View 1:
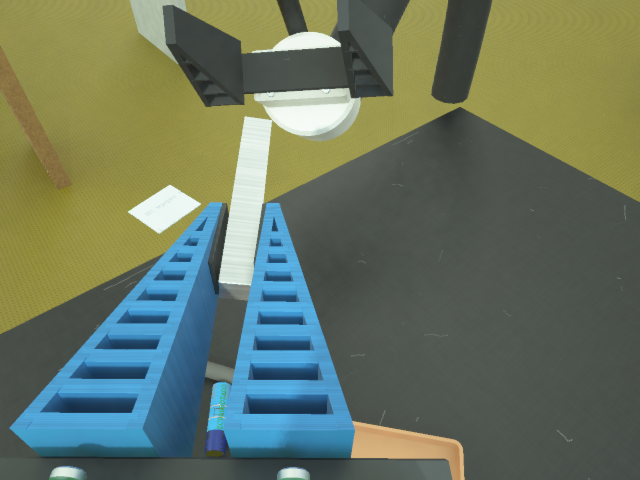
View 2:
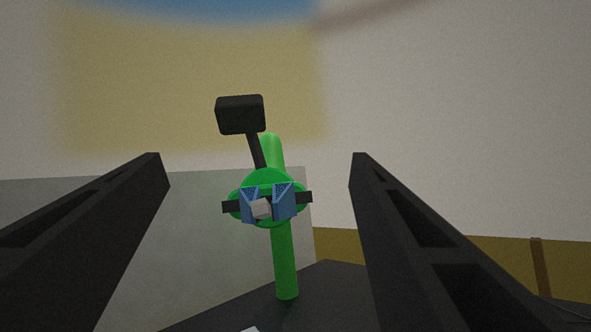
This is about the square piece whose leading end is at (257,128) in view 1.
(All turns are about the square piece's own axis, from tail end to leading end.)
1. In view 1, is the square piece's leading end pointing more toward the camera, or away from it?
away
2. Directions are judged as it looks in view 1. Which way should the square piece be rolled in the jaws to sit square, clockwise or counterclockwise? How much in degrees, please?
counterclockwise, 9°
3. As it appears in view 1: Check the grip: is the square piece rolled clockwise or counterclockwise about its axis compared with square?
clockwise
